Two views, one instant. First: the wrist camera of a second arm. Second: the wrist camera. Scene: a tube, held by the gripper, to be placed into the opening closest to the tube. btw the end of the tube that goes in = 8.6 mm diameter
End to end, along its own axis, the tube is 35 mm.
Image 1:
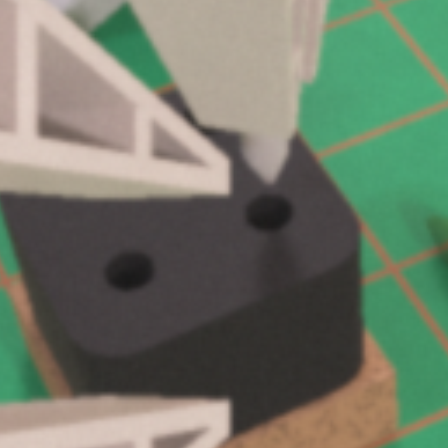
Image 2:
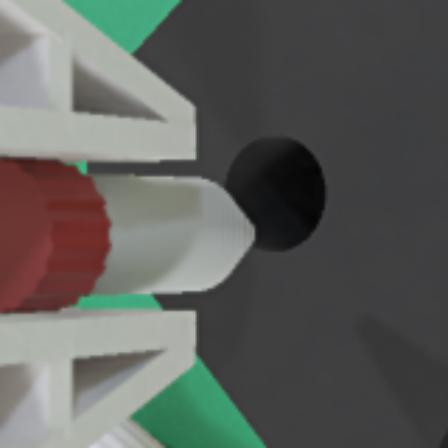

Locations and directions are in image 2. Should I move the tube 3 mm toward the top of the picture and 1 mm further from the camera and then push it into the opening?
Yes. It's already straight, so go ahead.
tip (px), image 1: [269, 178]
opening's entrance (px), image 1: [269, 212]
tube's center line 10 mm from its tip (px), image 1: [264, 141]
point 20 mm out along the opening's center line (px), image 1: [261, 138]
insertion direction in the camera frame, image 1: [0.06, 0.62, 0.79]
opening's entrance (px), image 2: [274, 193]
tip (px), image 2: [243, 234]
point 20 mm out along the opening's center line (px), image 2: [139, 189]
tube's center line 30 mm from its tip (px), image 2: [26, 235]
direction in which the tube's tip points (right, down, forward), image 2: [0.47, 0.00, 0.88]
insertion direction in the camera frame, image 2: [0.48, 0.00, 0.87]
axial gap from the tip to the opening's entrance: 6 mm
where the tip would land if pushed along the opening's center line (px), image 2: [279, 234]
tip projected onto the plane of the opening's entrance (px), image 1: [271, 199]
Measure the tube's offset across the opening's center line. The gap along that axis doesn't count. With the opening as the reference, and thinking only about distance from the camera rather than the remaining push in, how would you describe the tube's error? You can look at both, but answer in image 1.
Further from the camera than the target
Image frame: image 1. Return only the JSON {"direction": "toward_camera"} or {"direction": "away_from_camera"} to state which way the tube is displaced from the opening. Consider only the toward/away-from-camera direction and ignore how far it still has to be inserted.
{"direction": "away_from_camera"}
